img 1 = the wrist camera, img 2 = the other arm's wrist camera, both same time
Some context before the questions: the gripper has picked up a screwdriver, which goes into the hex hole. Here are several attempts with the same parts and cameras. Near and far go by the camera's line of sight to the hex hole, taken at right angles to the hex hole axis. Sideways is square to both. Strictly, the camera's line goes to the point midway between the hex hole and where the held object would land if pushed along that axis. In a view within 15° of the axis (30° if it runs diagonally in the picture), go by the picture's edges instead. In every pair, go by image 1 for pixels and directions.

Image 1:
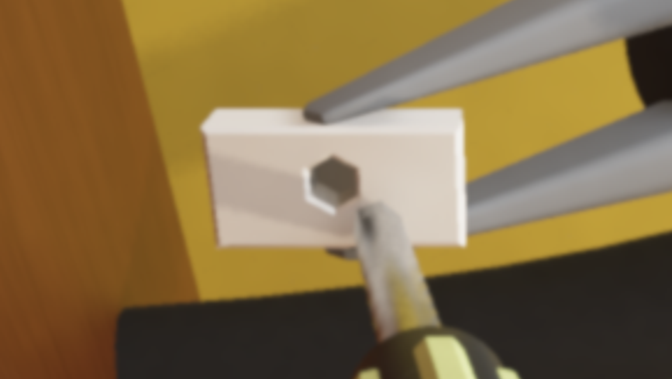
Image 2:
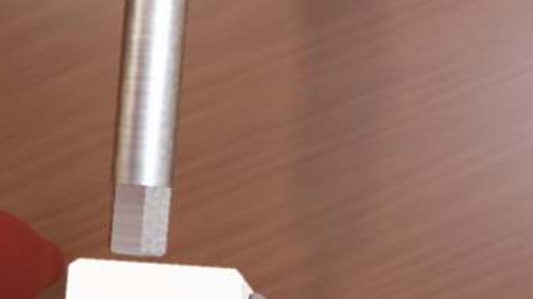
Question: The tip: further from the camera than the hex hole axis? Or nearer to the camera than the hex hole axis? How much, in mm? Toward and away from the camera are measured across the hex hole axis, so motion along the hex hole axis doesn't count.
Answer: 4 mm further

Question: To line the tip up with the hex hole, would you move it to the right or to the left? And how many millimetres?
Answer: 9 mm left

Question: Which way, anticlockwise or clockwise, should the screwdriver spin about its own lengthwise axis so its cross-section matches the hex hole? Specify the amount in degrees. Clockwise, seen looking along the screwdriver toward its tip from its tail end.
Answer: 11° anticlockwise

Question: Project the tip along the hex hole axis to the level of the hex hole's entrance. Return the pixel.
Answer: [377, 220]

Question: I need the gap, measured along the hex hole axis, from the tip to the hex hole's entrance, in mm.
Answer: 2

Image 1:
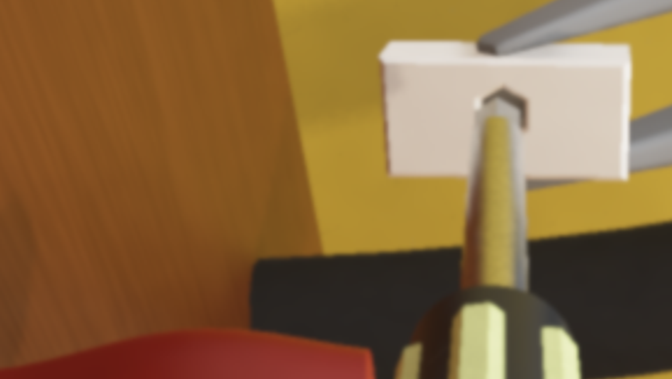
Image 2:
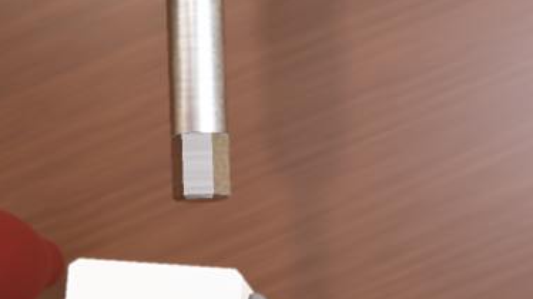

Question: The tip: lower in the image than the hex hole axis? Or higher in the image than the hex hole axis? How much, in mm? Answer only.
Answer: 1 mm higher

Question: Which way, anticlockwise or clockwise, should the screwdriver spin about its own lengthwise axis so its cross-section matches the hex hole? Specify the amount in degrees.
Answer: 0°

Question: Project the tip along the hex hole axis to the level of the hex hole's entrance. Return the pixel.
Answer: [502, 106]

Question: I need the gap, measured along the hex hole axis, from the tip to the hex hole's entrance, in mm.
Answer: 12
